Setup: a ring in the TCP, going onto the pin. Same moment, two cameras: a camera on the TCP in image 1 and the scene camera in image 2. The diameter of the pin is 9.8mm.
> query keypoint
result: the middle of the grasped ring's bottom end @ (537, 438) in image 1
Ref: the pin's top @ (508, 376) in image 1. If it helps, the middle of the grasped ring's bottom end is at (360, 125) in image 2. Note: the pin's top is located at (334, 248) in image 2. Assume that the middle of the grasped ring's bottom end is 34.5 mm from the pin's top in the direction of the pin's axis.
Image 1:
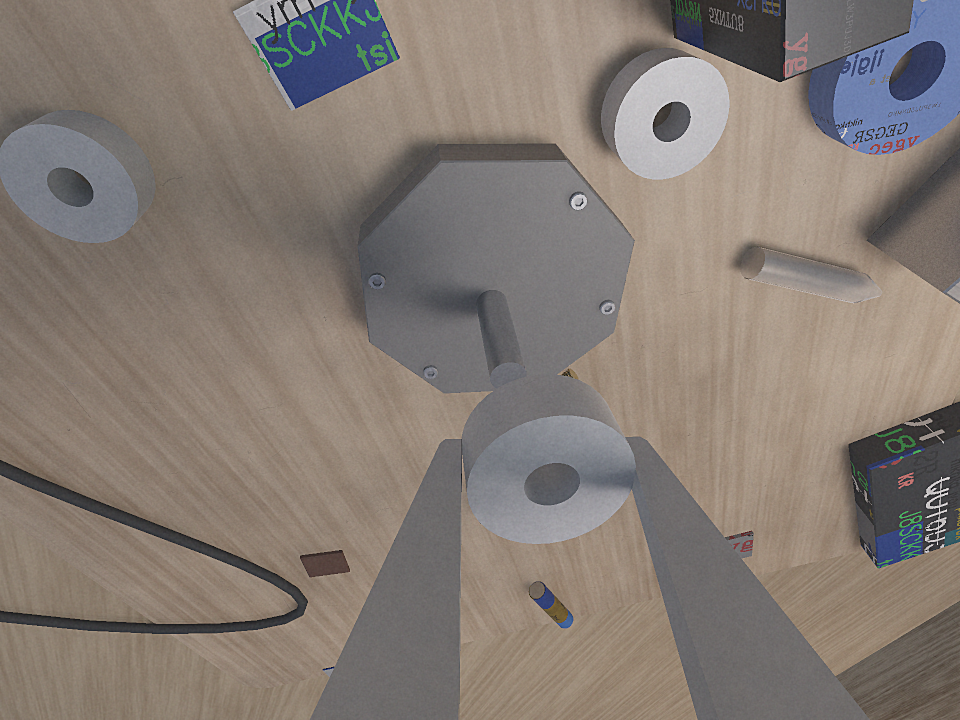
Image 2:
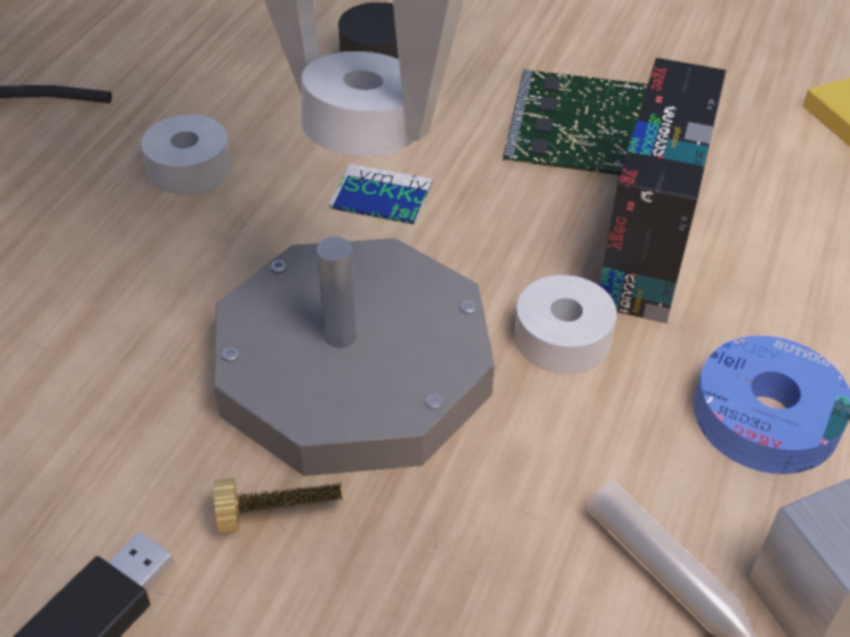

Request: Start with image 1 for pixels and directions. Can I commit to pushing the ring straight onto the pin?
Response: No. Tilt the ring's tail end 7.6 degrees farther from the camera, pivoting on its leading end. Move the ring 3.2 mm left and 12.5 mm farther from the camera. Then guide it straight on.
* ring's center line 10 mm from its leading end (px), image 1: (548, 472)
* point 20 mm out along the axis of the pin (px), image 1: (520, 431)
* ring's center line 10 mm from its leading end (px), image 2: (362, 91)
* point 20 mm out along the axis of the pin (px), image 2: (330, 193)
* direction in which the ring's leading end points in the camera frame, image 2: [-0.09, 0.76, 0.65]
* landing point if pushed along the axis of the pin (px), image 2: (364, 224)
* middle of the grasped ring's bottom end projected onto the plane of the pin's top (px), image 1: (511, 337)
